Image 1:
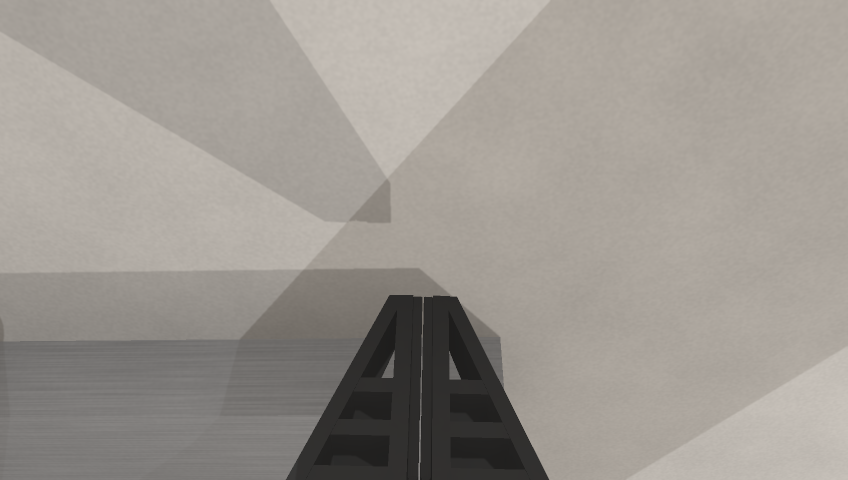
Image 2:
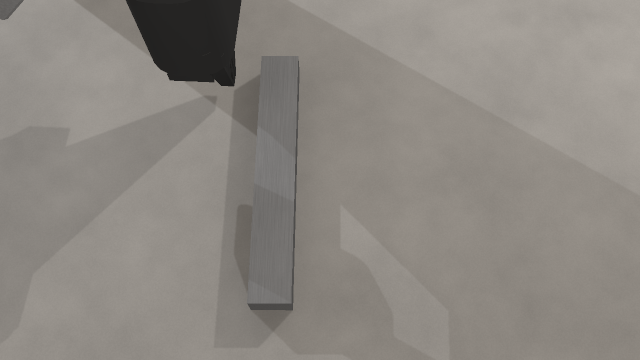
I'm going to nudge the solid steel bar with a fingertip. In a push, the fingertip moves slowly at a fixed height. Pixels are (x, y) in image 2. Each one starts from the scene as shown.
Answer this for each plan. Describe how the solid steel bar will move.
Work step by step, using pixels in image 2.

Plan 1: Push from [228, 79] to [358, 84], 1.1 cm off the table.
Center of mass: [276, 174]
Looking along the push, its line passes 6.1 cm left of the center of mass.
Pushing on the left turns it clockwise.
Answer: It slides, and turns clockwise by about 35° (seen from above).

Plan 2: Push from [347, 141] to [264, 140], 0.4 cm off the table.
Center of mass: [276, 174]
Looking along the push, its line passes 2.4 cm right of the center of mass.
Pushing on the right turns it counterclockwise.
Answer: It slides, and turns counterclockwise by about 15° (seen from above).

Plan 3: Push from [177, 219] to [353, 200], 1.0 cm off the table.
Center of mass: [276, 174]
Looking along the push, its line passes 2.1 cm right of the center of mass.
Pushing on the right turns it counterclockwise.
Answer: It slides, and turns counterclockwise by about 40° (seen from above).

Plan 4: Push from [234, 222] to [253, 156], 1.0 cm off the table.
Center of mass: [276, 174]
Looking along the push, its line passes 1.5 cm left of the center of mass.
The fingertip meets that side 79° from head-on, so it slides along it, and the force ends up near the center of mass.
Answer: It slides along with almost no turn.

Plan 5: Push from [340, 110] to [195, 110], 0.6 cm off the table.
Center of mass: [276, 174]
Looking along the push, its line passes 4.3 cm right of the center of mass.
Pushing on the right turns it counterclockwise.
Answer: It slides, and turns counterclockwise by about 40° (seen from above).
